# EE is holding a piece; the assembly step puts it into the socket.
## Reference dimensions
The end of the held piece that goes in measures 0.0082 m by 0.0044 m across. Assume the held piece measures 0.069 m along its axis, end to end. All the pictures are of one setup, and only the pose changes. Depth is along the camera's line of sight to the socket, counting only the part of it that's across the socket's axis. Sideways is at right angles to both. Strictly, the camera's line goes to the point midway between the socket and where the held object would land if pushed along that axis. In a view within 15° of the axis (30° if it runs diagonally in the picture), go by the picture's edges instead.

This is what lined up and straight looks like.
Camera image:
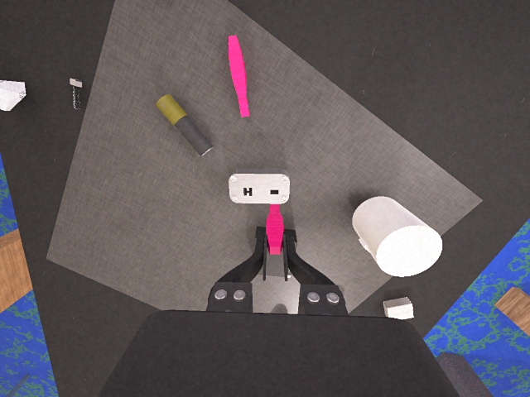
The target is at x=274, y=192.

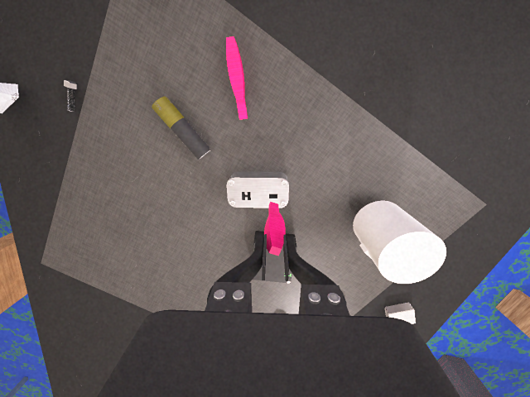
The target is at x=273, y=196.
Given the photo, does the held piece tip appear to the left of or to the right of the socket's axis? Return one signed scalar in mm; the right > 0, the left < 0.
+0.2
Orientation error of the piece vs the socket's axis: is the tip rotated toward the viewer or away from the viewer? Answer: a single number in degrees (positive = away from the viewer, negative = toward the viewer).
-2
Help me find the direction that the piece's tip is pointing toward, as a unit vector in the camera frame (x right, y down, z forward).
[0.02, -0.41, 0.91]
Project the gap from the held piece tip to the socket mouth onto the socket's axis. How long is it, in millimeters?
Hard to tell from this far: about 23 to 46 mm. A closer look would help.

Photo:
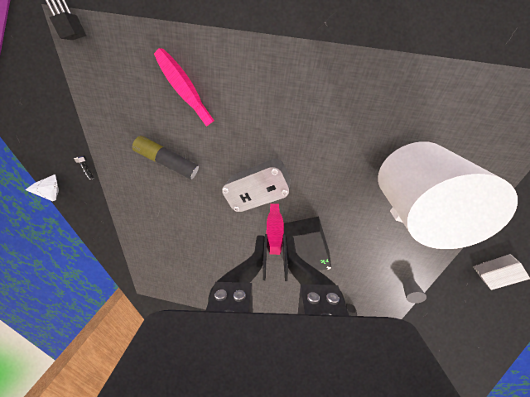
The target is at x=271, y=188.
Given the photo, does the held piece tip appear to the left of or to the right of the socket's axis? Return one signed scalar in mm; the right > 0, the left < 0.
+7.3
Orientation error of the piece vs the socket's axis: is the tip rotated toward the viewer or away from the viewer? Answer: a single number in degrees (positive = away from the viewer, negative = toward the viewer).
+9
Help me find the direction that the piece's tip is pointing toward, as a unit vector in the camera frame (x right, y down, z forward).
[0.04, -0.39, 0.92]
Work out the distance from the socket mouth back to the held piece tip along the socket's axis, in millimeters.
13.7

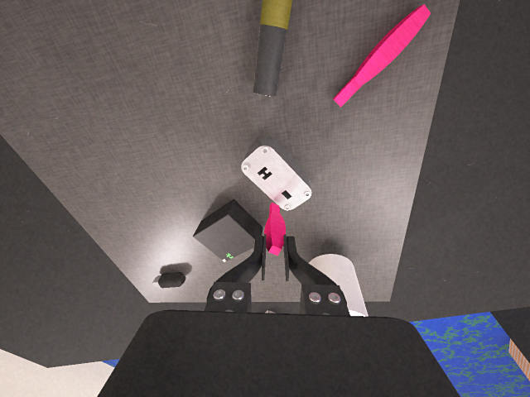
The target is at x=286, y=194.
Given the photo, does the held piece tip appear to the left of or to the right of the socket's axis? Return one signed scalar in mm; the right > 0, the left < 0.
-10.5
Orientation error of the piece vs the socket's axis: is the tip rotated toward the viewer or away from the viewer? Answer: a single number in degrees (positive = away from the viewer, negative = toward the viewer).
+11
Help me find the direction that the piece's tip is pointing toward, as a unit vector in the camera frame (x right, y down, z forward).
[0.04, -0.39, 0.92]
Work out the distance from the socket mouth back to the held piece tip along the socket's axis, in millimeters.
2.9

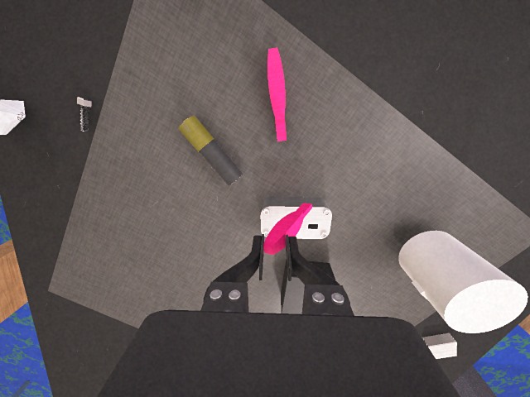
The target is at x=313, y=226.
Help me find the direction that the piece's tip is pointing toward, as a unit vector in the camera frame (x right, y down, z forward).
[0.53, -0.40, 0.74]
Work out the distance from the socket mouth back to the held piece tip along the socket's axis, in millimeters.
2.5

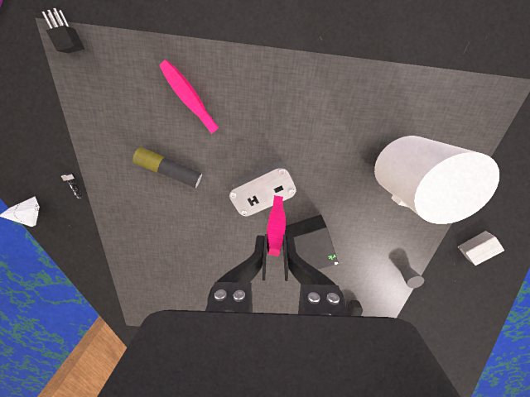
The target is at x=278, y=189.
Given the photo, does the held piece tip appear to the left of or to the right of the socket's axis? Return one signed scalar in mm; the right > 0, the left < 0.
-1.2
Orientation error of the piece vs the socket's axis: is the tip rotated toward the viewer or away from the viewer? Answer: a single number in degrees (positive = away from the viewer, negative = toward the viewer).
-5
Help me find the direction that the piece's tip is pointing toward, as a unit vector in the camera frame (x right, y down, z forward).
[0.09, -0.52, 0.85]
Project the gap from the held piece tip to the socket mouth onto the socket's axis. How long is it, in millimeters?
Hard to tell from this far: about 15 to 37 mm. A closer look would help.

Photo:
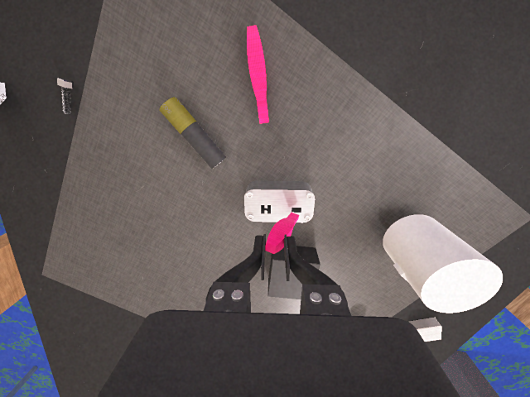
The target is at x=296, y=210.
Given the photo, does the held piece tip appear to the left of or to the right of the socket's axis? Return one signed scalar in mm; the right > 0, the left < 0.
-2.5
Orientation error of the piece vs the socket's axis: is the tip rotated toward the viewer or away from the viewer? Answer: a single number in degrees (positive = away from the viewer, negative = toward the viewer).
+14
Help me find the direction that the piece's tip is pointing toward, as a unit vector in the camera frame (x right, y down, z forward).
[0.36, -0.23, 0.90]
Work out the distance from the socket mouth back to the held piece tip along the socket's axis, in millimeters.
5.3

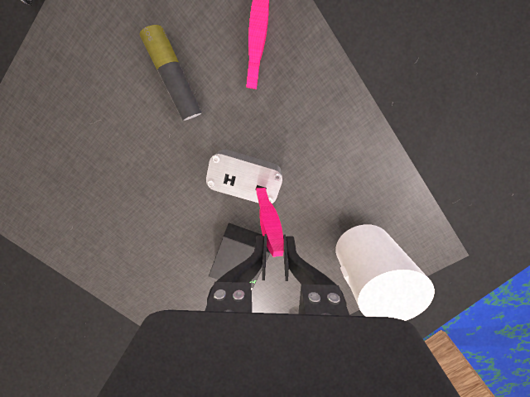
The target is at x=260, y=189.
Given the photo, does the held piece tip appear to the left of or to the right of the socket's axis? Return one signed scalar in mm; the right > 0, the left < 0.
0.0
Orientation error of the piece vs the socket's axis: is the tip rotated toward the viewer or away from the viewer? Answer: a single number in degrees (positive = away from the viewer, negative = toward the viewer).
-16
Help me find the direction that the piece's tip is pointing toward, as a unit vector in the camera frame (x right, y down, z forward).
[-0.18, -0.64, 0.74]
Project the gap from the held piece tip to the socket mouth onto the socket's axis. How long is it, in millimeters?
Hard to tell from this far: about 0 to 17 mm. A closer look would help.
